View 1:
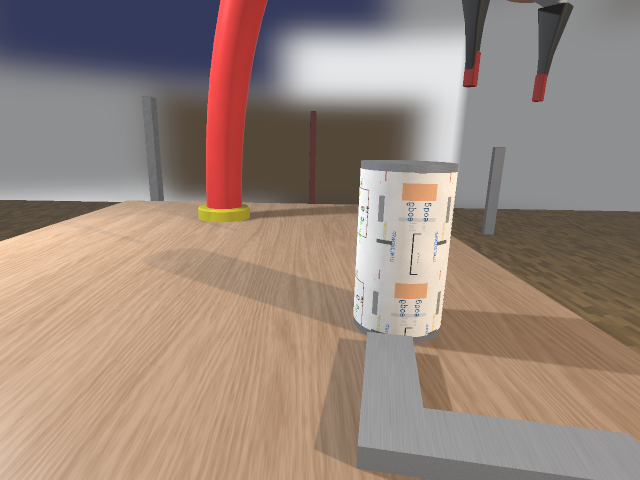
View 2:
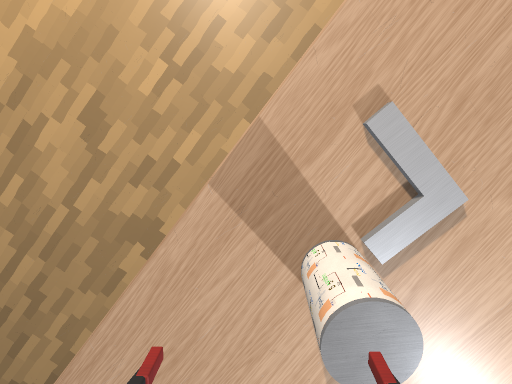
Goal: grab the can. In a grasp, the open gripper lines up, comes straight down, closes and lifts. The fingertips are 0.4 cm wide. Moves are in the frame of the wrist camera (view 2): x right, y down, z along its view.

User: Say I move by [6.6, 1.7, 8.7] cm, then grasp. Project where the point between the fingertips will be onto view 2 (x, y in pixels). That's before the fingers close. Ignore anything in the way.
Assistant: [347, 318]

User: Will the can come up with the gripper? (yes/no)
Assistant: yes

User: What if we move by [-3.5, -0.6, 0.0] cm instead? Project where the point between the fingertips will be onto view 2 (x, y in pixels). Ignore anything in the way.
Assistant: [193, 342]

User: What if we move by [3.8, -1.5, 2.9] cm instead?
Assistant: [328, 302]

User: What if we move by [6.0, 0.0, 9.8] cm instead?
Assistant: [336, 291]
